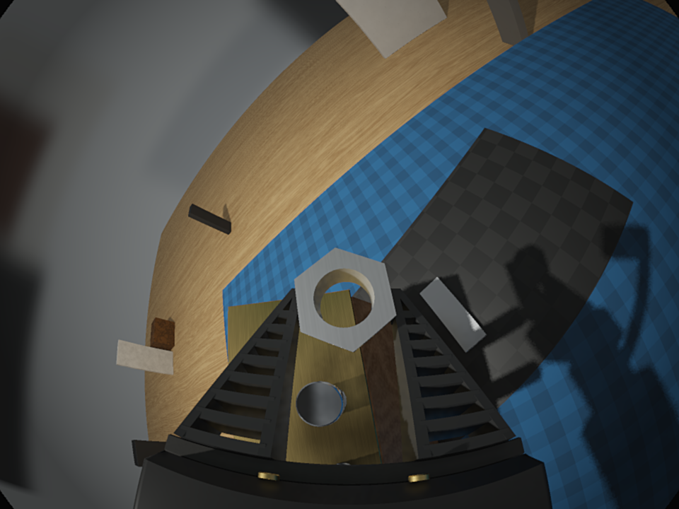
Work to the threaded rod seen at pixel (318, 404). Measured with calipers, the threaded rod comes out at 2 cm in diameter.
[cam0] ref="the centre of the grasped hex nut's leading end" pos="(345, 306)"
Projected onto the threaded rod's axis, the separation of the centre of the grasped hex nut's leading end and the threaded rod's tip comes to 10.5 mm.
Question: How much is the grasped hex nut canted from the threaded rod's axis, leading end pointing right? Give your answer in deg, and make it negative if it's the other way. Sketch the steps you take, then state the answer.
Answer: Leading end at (345, 306)
10 mm back along its center line: (344, 301)
If it were straight, that would be at (345, 297)
The difference has a component of 0.6 px left
At about 2.77 px/mm, that's 0.6 / 2.77 = 0.2 mm
Its back end leans asin(0.2 / 10) = 1° that way, so its leading end points right
Answer: 1
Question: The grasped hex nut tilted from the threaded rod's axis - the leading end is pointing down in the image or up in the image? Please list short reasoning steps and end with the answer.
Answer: Leading end at (345, 306)
10 mm back along its center line: (344, 301)
If it were straight, that would be at (345, 297)
The difference has a component of 4.0 px down in the image
At about 2.56 px/mm, that's 4.0 / 2.56 = 1.6 mm
Its back end leans asin(1.6 / 10) = 9° that way, so its leading end points up in the image
Answer: Up
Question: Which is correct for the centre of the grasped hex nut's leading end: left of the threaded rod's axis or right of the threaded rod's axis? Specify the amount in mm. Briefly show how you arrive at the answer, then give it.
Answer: Leading end at (345, 306), threaded rod at (318, 404)
Gap along the axis ≈ 10.5 mm
Pushed straight on, it lands at (346, 314)
Its miss has a component of 27.4 px right
Scale that way ≈ 2.42 px/mm
Offset = 27.4 / 2.42 = 11.3 mm
Answer: Right, 11.3 mm
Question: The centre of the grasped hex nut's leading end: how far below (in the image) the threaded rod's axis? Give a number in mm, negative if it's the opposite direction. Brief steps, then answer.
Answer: Leading end at (345, 306), threaded rod at (318, 404)
Gap along the axis ≈ 10.5 mm
Pushed straight on, it lands at (346, 314)
Its miss has a component of 90.5 px up in the image
Scale that way ≈ 2.34 px/mm
Offset = 90.5 / 2.34 = 38.7 mm
Answer: -38.7
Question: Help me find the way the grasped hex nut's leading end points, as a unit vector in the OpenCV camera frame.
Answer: [0.07, 0.38, 0.92]
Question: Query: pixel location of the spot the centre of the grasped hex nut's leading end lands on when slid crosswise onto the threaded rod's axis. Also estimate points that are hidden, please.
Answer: (315, 405)
